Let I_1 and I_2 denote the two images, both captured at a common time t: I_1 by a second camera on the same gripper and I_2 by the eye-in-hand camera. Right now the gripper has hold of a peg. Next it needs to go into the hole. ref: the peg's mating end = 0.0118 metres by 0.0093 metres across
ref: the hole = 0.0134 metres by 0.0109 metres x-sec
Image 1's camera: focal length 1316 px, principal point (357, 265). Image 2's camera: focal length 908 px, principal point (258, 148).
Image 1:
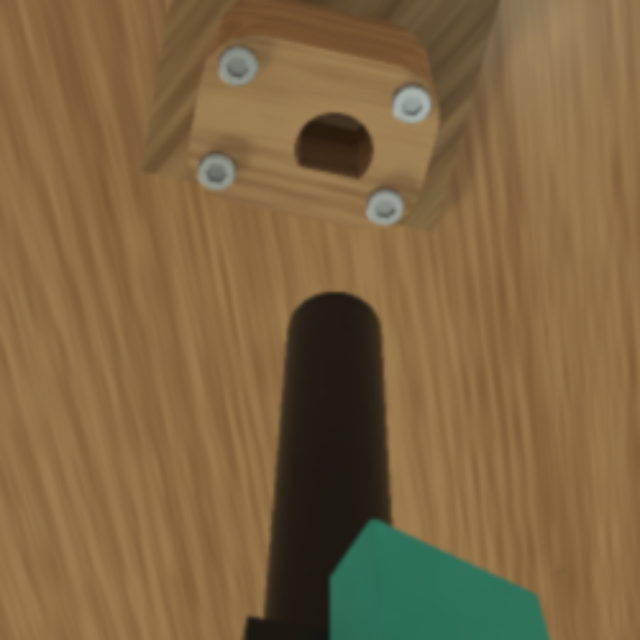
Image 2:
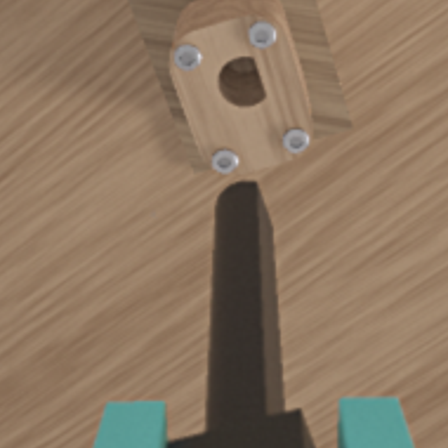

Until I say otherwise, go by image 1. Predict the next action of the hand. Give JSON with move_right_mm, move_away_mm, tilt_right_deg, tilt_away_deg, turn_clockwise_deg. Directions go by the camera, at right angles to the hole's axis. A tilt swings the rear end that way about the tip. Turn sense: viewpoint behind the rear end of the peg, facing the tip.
{"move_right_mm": -0.3, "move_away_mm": -0.4, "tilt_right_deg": 0, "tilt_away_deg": 0, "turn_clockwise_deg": 0}
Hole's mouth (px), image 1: (334, 150)
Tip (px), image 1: (334, 333)
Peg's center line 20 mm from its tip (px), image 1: (333, 419)
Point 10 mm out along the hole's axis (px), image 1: (333, 171)
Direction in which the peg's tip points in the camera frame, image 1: [-0.01, -0.43, 0.90]
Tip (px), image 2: (247, 209)
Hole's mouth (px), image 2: (244, 82)
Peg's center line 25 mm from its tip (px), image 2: (248, 287)
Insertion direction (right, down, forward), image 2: [-0.02, -0.43, 0.90]
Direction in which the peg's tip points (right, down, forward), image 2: [-0.02, -0.43, 0.90]
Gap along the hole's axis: 64.9 mm
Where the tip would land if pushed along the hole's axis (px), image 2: (245, 80)
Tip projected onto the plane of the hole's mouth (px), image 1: (335, 152)
